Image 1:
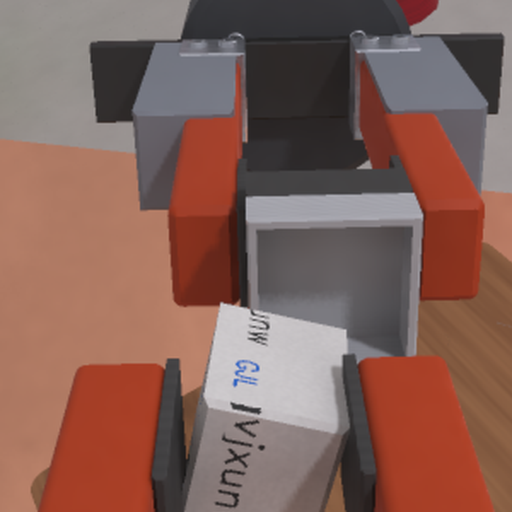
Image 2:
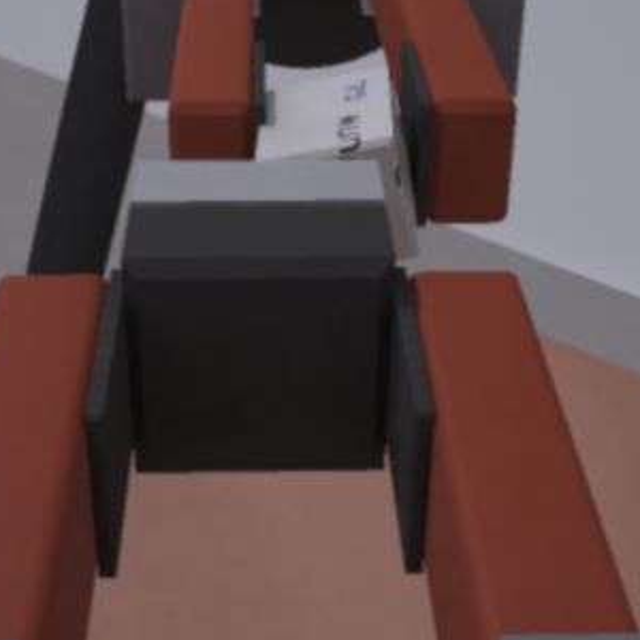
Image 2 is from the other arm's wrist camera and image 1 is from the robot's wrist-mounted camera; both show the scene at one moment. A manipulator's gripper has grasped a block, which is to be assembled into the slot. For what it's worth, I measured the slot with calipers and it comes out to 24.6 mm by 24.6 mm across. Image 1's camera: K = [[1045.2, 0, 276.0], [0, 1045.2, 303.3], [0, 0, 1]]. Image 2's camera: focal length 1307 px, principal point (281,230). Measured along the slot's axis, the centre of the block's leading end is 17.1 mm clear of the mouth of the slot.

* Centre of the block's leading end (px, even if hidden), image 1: (270,367)
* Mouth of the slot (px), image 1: (334,297)
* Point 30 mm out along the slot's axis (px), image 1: (350,395)
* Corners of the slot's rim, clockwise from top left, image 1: (256,229), (413,225), (406,361), (259,365)
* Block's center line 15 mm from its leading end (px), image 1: (265,424)
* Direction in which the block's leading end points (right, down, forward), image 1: [0.04, -0.46, 0.89]
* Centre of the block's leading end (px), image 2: (338,213)
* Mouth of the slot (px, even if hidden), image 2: (258,262)
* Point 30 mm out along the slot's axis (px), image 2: (257,153)
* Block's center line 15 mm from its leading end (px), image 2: (338,164)
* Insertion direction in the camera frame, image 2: [0.02, 0.49, -0.87]
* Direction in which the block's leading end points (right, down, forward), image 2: [-0.04, 0.48, -0.88]
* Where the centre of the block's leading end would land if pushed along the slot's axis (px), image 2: (346,280)
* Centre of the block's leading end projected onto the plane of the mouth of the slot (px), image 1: (268,314)
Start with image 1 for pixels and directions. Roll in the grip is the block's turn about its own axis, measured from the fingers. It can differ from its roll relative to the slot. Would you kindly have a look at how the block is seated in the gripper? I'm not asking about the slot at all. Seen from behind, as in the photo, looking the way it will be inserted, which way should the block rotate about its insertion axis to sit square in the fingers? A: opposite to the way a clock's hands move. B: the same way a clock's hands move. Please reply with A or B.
A
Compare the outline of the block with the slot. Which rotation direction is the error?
Clockwise
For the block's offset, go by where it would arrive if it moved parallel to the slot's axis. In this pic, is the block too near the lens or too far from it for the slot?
Too far
